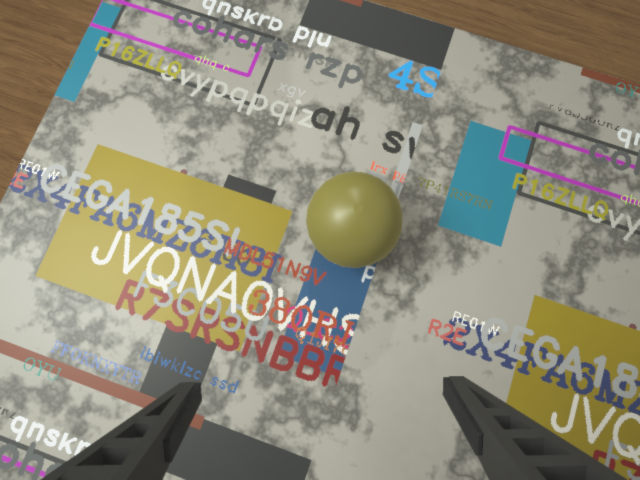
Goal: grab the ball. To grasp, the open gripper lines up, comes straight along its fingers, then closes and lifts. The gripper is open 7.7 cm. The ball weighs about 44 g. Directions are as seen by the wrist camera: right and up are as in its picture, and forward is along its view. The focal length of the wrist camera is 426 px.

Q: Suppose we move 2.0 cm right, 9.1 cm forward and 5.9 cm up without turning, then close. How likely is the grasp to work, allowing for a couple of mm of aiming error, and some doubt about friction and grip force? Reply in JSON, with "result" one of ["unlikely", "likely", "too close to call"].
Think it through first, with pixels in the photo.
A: Open fingertips: [286, 219] and [431, 216]
Their height above the table: 3.1 cm
Way in: clear.
The fingers overlap it by 2.1 cm from their tips.
Width at the pads: 5.0 cm
Once gripped, the pads press on it about 10° from head-on.
Weight: about 44 g
Center of mass: [354, 220]
The pads can hold that.
Answer: {"result": "likely"}
